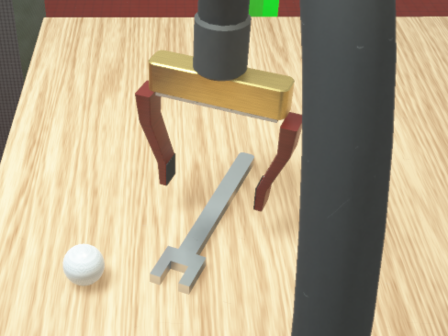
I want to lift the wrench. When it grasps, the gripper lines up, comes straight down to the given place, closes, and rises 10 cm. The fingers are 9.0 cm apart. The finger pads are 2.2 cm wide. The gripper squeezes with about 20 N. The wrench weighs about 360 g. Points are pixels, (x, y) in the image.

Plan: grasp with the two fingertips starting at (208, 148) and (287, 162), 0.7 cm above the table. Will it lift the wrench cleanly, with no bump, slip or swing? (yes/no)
no
